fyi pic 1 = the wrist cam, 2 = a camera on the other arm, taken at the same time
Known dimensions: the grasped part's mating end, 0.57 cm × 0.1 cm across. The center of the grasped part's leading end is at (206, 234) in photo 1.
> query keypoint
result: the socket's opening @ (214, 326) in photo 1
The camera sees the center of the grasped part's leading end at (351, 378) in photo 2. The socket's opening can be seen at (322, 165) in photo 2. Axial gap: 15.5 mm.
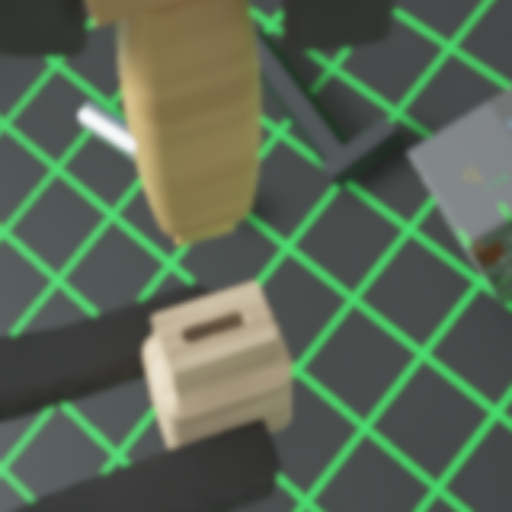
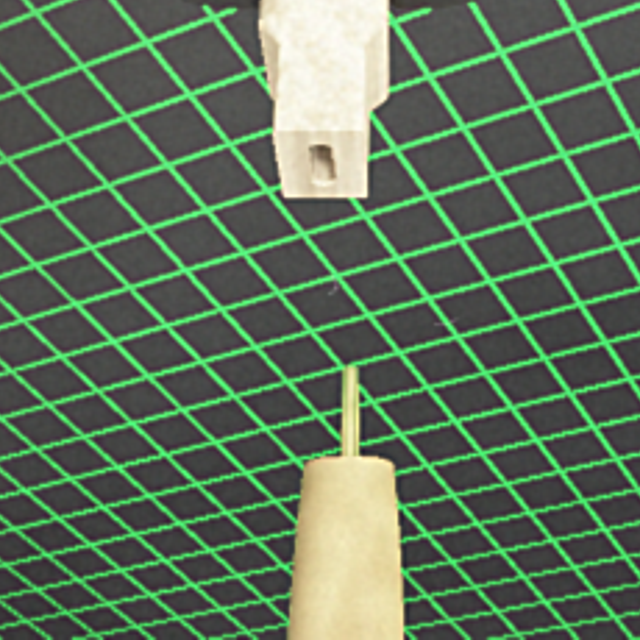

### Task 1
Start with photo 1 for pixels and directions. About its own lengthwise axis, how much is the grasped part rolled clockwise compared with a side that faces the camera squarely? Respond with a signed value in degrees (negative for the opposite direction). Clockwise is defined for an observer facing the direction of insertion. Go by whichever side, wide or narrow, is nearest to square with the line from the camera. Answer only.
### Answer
-13
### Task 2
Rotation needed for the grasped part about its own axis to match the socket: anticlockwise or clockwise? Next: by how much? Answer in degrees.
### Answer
0 deg
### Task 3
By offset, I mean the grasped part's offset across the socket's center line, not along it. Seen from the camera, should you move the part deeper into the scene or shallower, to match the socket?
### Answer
Shallower
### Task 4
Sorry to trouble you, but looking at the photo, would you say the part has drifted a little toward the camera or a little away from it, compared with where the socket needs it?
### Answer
away
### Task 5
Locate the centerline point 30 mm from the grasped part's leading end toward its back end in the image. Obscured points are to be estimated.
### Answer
(187, 55)
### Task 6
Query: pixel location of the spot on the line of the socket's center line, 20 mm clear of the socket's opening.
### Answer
(206, 237)
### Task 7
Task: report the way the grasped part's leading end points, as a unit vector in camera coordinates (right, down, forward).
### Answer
[0.03, 0.55, 0.83]
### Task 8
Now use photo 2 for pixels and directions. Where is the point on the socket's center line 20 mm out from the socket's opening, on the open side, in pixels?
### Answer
(312, 444)
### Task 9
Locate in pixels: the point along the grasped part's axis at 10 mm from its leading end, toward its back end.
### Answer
(348, 536)
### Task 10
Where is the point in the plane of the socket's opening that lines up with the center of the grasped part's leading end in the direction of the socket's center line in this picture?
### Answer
(355, 169)
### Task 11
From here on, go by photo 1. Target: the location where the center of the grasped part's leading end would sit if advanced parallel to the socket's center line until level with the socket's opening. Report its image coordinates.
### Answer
(212, 303)
